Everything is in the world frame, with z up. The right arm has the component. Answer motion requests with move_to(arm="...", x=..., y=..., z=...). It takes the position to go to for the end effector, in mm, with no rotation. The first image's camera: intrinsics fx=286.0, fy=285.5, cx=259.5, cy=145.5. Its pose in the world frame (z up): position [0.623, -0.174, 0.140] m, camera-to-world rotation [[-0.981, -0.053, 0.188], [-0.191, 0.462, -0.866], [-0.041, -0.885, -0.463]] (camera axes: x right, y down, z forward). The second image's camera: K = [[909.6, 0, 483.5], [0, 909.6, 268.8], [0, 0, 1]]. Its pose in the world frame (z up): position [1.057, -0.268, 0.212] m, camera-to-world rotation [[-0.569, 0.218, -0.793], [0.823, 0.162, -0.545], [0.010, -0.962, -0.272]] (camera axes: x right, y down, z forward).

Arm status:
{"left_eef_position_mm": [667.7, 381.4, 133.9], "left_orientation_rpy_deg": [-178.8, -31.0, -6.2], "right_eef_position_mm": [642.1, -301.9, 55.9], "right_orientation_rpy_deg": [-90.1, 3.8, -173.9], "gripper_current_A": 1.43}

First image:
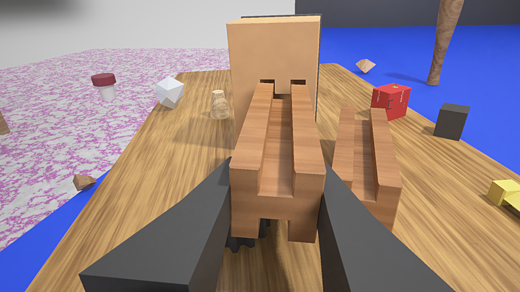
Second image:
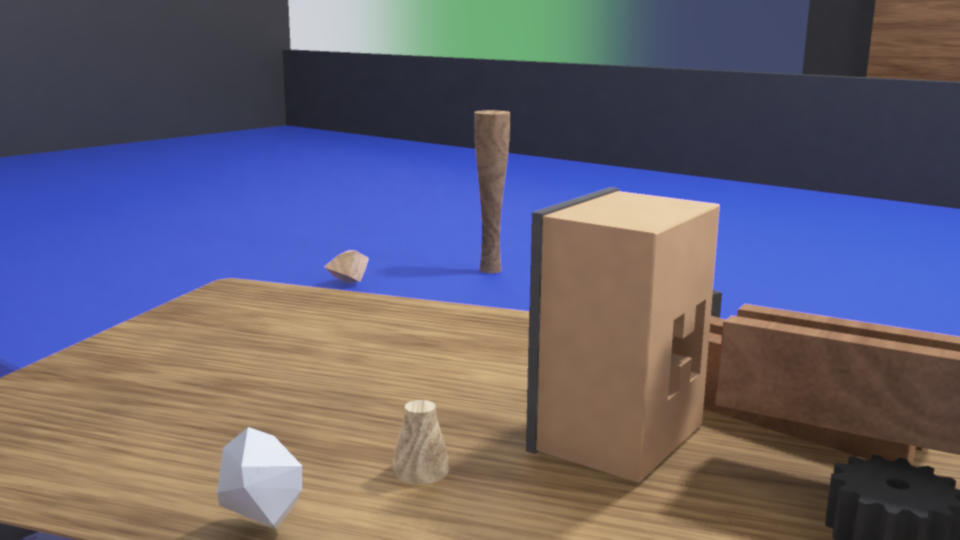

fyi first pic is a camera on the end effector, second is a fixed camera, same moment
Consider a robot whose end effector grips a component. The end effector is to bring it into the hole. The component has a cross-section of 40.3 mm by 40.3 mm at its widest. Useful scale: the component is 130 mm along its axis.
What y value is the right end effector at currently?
-301.9

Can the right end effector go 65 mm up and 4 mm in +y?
move_to(arm="right", x=642.1, y=-297.9, z=120.9)

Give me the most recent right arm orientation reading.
[-90.1, 3.8, -173.9]
